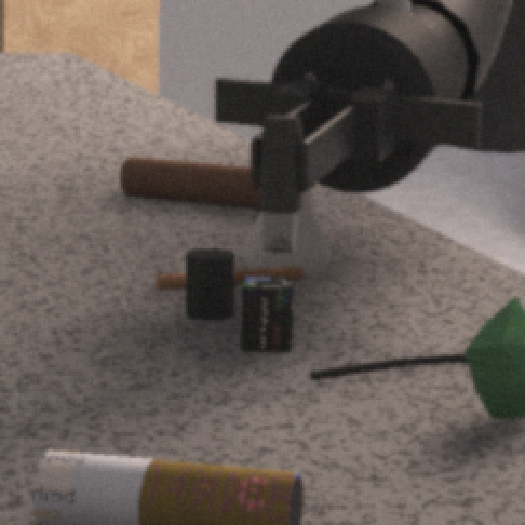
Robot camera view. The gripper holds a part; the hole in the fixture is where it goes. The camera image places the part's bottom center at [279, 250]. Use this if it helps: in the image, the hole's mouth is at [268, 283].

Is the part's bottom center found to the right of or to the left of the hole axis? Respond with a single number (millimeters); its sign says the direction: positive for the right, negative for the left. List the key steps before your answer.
Bottom at [279, 250], hole at [268, 283]
Gap along the axis ≈ 13.7 mm
Pushed straight in, it lands at [278, 285]
Its miss has a component of 10.1 px to the right
Scale that way ≈ 2.65 px/mm
Offset = 10.1 / 2.65 = 3.8 mm
Final answer: 3.8
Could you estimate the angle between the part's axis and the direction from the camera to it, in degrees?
79
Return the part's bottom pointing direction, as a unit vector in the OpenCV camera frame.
[-0.05, 0.97, 0.22]
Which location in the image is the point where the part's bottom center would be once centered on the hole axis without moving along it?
[269, 247]
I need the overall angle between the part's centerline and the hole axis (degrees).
2
